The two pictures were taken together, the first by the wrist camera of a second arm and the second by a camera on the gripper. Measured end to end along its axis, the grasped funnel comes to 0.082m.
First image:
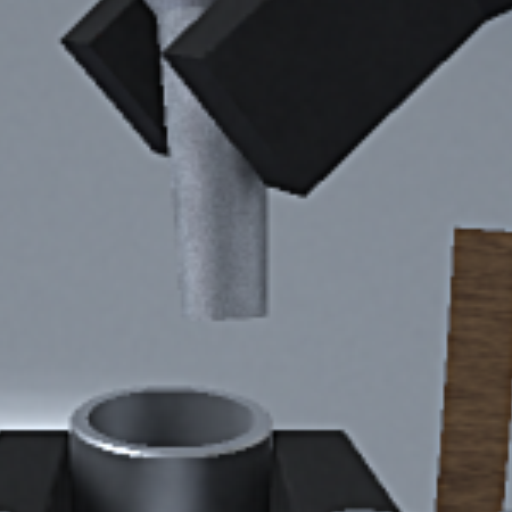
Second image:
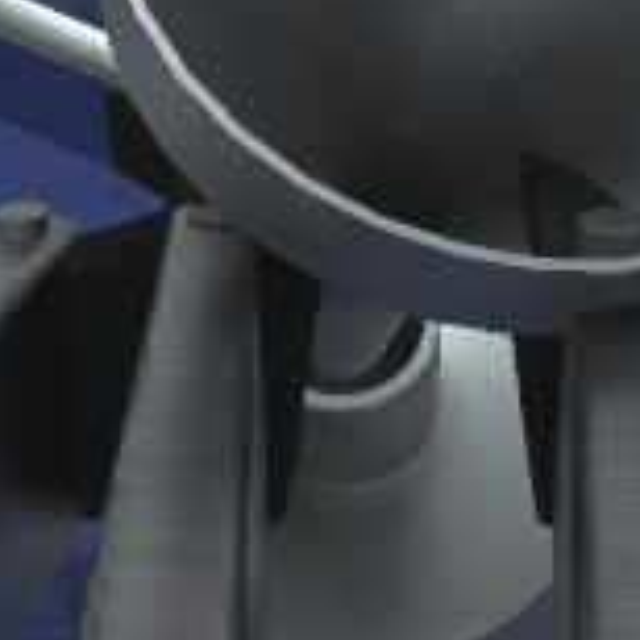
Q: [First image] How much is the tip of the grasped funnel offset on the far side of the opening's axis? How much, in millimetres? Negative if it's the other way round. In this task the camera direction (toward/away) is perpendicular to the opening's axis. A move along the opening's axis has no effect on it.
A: 4.1

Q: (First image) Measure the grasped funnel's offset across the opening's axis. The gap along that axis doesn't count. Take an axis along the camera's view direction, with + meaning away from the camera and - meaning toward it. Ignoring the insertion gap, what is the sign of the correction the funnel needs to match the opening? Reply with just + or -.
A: -

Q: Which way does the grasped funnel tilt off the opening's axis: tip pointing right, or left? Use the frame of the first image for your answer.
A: right

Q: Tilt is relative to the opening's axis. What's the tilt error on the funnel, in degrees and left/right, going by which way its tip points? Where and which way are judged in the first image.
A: 4° right

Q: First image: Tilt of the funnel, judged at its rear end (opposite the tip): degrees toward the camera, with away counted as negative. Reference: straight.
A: -11°

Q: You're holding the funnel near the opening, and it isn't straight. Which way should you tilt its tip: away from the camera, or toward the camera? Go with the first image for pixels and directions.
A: away

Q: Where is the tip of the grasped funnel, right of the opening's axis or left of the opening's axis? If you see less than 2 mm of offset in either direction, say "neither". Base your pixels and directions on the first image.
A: right

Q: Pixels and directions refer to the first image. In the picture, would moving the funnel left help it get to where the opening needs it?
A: Yes
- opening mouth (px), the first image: [171, 417]
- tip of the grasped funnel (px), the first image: [225, 316]
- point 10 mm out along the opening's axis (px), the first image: [172, 337]
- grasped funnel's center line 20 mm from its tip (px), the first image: [218, 150]
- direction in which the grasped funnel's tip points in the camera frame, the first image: [0.05, 0.97, 0.23]
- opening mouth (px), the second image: [342, 319]
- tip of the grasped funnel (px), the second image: [341, 334]
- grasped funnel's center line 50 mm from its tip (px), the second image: [433, 114]
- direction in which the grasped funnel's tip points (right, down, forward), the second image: [-0.20, 0.43, 0.88]
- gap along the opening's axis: 11.6 mm
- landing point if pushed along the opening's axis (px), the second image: [345, 374]
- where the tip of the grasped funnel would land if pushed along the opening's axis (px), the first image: [222, 406]

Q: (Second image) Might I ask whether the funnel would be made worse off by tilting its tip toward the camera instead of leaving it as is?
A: No

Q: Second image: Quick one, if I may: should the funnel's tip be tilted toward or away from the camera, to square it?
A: Toward
